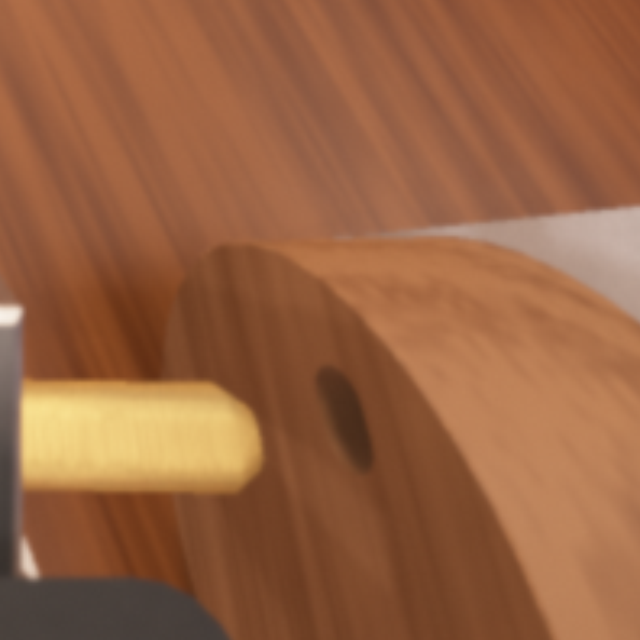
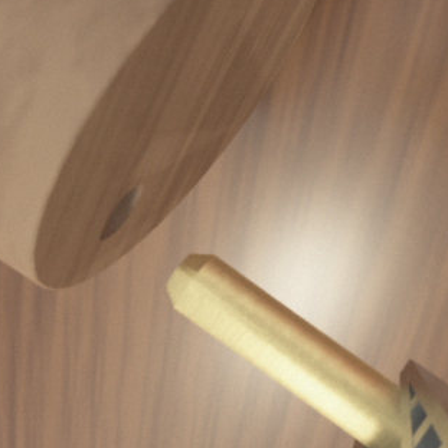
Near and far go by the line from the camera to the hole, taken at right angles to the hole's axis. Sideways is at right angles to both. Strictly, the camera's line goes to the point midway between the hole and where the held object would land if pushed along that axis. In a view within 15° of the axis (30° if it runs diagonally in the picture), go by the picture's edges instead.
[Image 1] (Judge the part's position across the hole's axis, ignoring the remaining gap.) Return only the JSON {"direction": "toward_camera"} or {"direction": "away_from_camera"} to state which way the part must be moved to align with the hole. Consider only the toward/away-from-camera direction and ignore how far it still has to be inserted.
{"direction": "away_from_camera"}
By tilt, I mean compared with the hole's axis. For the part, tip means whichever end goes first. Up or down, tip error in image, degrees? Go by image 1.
Down 2°
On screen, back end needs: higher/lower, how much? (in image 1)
Lower, 2°
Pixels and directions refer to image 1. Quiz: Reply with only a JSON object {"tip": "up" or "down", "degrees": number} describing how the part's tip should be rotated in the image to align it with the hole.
{"tip": "up", "degrees": 2}
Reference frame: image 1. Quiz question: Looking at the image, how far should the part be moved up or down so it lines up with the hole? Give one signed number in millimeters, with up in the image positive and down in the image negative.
+2.0 mm
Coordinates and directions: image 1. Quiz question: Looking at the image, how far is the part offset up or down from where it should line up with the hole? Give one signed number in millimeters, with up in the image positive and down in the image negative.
-2.0 mm
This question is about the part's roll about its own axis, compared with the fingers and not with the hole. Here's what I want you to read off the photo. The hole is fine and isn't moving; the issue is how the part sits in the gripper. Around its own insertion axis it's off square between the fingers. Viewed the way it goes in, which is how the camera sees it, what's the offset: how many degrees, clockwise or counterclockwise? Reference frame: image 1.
24 degrees counterclockwise
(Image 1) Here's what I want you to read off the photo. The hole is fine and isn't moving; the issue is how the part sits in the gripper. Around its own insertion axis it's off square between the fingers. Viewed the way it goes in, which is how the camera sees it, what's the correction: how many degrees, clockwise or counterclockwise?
24 degrees clockwise
